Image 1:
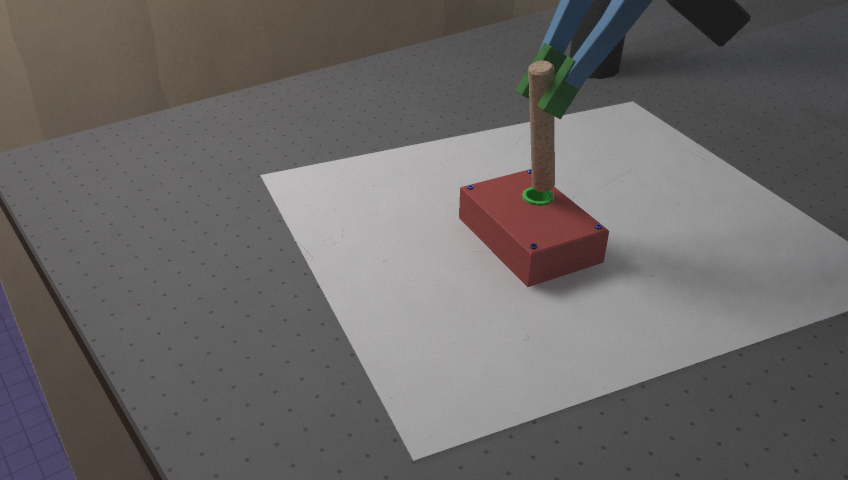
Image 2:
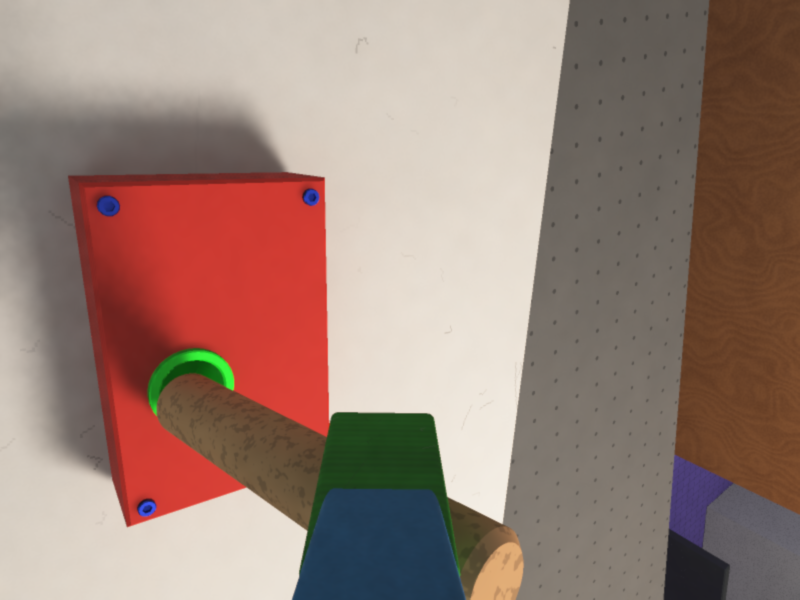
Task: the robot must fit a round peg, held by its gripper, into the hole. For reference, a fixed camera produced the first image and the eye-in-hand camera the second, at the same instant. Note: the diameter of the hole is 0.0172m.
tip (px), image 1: [543, 186]
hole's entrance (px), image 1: [538, 194]
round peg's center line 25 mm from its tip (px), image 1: [542, 159]
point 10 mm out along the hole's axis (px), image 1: [539, 182]
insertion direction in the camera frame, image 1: [-0.01, 0.82, 0.58]
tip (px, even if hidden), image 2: [185, 402]
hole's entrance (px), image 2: [193, 390]
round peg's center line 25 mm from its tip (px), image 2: [231, 430]
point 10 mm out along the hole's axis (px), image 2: [203, 403]
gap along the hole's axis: 6.0 mm
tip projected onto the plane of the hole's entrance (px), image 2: [179, 393]
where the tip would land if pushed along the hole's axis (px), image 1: [542, 193]
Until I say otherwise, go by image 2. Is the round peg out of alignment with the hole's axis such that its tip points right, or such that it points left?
left
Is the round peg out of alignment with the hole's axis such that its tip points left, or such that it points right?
left
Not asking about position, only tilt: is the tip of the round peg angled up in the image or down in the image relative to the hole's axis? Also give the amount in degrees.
4 degrees down
